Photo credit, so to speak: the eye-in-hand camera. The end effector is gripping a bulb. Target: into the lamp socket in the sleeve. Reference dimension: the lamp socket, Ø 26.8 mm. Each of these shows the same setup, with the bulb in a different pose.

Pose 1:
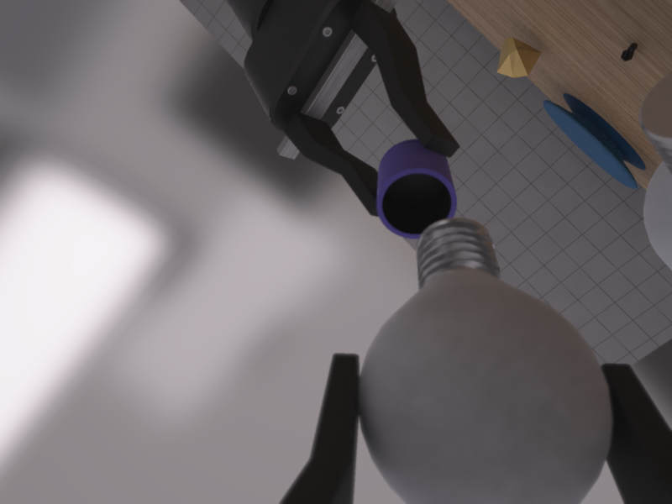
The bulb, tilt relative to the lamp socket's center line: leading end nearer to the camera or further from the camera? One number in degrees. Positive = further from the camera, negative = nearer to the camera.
-8

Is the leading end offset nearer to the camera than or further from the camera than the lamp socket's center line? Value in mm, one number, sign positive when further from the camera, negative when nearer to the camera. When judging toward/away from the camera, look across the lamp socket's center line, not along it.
3
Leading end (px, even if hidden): [453, 245]

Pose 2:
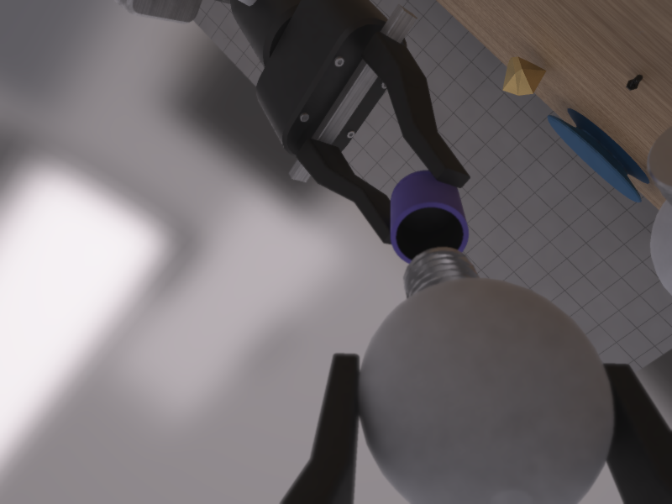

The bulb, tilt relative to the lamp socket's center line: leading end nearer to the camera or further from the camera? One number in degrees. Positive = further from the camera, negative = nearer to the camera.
6

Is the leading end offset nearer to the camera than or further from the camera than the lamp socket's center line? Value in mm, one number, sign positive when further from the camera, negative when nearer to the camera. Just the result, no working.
1
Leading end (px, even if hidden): [439, 277]

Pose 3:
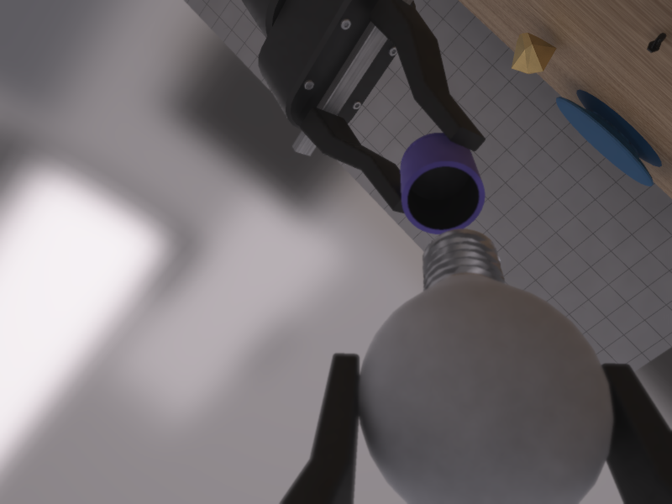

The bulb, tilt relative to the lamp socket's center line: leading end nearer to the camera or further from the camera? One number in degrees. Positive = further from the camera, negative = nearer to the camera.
-2

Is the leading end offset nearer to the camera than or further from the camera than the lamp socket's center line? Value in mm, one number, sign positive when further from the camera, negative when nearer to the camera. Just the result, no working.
11
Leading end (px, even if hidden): [460, 258]

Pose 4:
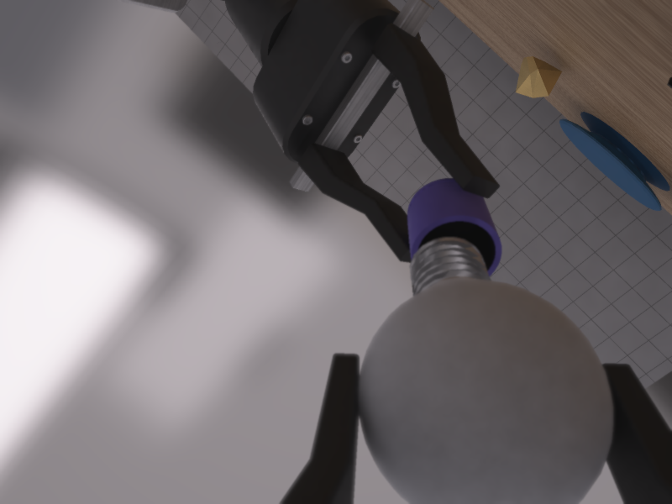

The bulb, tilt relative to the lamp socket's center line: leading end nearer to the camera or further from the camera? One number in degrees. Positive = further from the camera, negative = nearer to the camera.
1

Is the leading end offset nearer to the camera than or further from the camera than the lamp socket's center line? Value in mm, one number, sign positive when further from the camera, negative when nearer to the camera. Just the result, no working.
4
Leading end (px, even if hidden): [446, 266]

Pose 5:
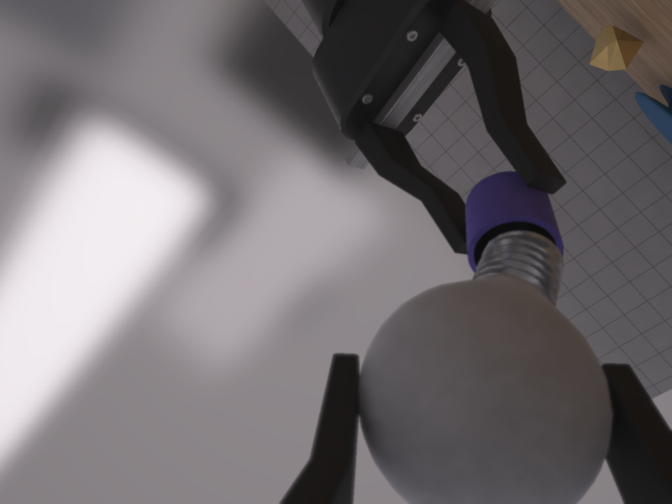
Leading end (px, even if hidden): [523, 260]
